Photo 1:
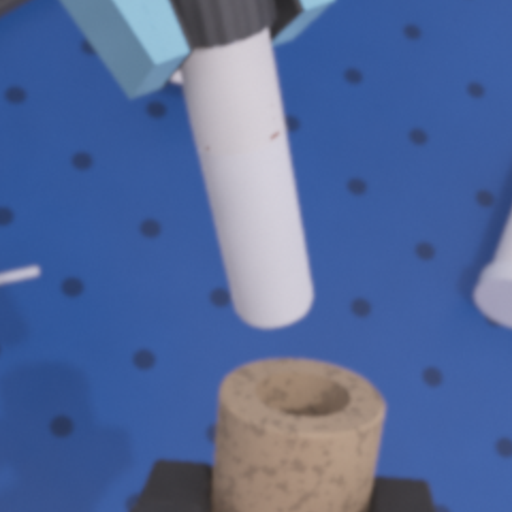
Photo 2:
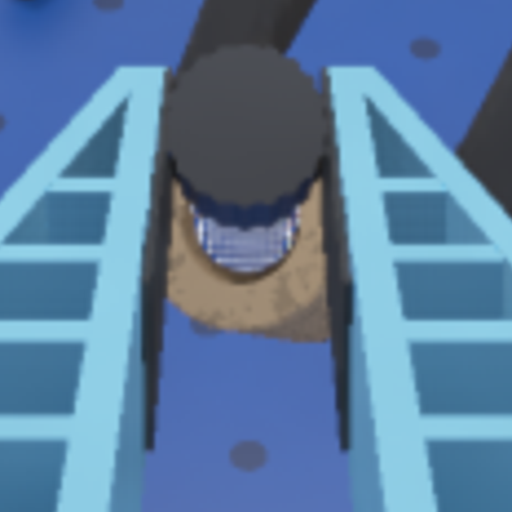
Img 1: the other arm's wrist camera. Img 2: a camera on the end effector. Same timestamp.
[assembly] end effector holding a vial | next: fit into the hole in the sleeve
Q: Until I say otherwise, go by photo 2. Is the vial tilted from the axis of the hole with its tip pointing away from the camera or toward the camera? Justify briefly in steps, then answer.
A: Tip at x=246, y=220
30 mm back along its center line: x=246, y=160
If it were straight, that would be at x=119, y=180
The difference has a component of 107.3 px toward the camera
At about 12.29 px/mm, that's 107.3 / 12.29 = 8.7 mm
Its back end leans asin(8.7 / 30) = 17° that way, so its tip points away from the camera
So: Away

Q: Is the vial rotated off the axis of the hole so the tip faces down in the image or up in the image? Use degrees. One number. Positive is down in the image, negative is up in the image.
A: 8

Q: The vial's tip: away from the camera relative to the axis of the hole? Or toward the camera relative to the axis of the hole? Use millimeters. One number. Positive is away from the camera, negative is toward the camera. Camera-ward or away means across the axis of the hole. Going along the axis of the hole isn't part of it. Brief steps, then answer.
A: Photo 2: tip at x=246, y=220, hole at x=240, y=220
Photo 1: tip at x=275, y=306, hole at x=302, y=393
Let g be the gap along the axis, d the offset away from photo 2's camera, and s the offset downward in photo 2
s ≈ -0.2 mm
In photo 2 it looks -0.5 mm out along the axis: 0.34 g + 0.94 d = -0.5
In photo 1 it looks 9.7 mm out along the axis: 0.89 g + 0.13 d + 0.43 s = 9.7
Solving: g = 11.7 mm, d = -4.8 mm
So: -4.8

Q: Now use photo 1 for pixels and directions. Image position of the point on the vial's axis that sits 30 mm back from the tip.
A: x=223, y=52

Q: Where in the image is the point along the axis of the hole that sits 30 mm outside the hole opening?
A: x=332, y=151

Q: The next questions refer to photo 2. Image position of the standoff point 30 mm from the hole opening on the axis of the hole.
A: x=121, y=183

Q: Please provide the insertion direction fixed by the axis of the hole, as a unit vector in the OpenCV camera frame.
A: [0.32, 0.18, 0.93]

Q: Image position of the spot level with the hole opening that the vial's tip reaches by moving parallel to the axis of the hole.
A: x=286, y=233

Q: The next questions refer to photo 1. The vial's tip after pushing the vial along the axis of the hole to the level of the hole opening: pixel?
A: x=266, y=394
